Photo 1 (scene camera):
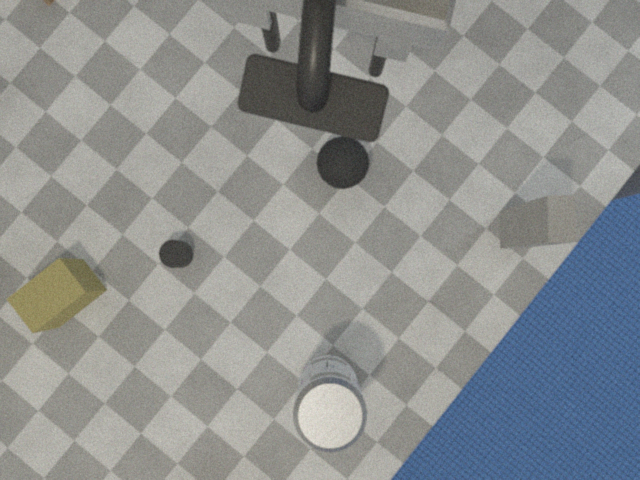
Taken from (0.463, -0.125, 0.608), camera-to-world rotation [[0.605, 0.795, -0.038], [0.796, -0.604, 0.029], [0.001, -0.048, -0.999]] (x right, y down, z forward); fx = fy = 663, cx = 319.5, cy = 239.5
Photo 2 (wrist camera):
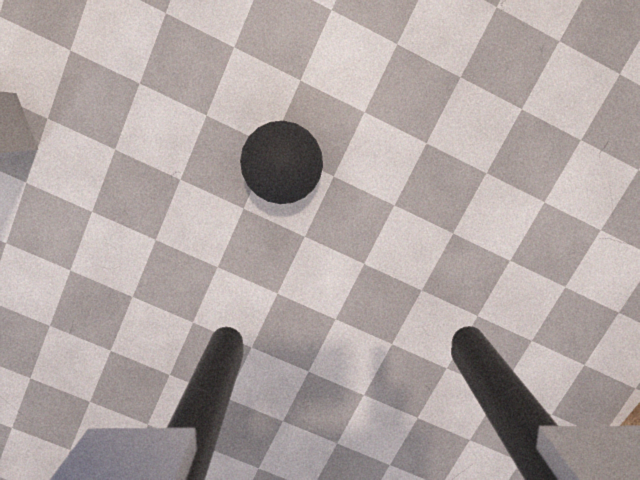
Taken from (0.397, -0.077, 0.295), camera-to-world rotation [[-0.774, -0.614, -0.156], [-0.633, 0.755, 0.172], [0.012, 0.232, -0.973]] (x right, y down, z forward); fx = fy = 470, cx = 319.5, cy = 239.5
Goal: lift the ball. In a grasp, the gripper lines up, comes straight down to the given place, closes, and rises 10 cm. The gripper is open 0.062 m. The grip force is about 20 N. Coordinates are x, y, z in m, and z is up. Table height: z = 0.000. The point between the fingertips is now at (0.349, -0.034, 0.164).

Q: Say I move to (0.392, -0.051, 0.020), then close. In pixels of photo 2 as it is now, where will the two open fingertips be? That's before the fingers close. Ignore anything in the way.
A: (237, 168) and (344, 168)

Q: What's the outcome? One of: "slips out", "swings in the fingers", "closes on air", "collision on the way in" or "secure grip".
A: secure grip

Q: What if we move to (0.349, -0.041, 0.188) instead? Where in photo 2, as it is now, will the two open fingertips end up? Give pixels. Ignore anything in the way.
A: (246, 367) and (492, 366)

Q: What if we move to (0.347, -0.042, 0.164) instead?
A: (265, 329) and (472, 329)

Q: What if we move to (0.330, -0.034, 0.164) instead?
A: (292, 379) and (493, 379)

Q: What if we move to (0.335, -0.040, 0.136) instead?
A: (297, 319) and (467, 319)

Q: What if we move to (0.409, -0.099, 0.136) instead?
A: (228, 47) and (424, 48)
